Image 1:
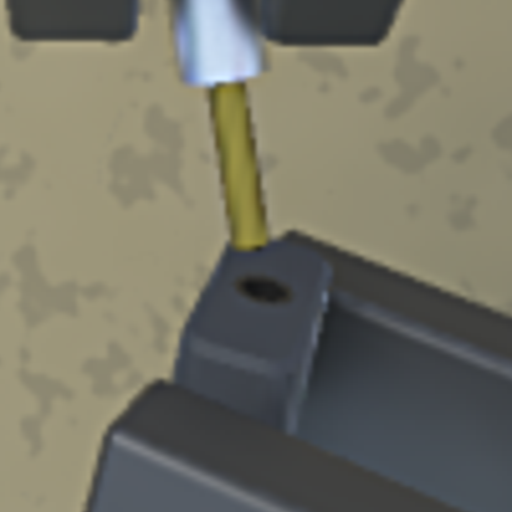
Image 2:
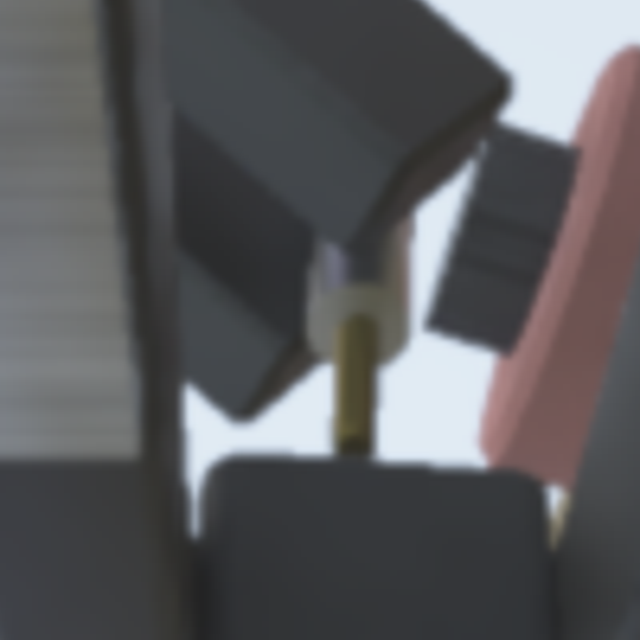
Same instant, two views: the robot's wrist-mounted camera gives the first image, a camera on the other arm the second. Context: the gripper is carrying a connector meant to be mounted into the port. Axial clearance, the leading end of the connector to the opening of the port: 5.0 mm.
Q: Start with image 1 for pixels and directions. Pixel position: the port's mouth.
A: (263, 289)
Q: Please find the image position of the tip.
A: (251, 247)
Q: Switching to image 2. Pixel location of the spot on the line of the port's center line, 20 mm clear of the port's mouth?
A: (372, 286)
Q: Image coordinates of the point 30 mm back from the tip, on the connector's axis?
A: (363, 258)
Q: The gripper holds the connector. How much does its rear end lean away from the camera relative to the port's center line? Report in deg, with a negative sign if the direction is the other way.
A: 23
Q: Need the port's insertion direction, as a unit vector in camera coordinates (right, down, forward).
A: [0.01, 0.91, -0.42]
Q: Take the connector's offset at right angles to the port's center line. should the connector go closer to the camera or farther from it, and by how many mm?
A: closer to the camera, 1.6 mm
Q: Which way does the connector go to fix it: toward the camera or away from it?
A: Toward the camera, 1.6 mm.
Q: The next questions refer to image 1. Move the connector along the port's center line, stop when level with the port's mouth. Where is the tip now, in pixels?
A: (241, 291)
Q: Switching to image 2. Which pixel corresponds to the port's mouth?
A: (379, 491)
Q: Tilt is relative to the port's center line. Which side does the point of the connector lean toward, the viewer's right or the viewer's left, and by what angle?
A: The viewer's left, 3°
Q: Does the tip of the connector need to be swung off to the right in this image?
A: Yes.
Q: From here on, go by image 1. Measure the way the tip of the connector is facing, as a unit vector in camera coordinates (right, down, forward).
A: [0.16, 0.98, 0.11]
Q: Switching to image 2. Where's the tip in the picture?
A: (353, 449)
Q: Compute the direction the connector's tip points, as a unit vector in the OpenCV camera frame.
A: [-0.06, 0.67, -0.74]
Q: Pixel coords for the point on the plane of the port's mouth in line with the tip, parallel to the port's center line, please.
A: (354, 502)
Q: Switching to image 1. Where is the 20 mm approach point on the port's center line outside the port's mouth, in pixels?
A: (303, 112)
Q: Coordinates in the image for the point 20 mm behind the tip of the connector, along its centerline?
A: (221, 54)
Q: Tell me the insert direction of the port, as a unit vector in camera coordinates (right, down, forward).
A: [-0.17, 0.93, 0.33]
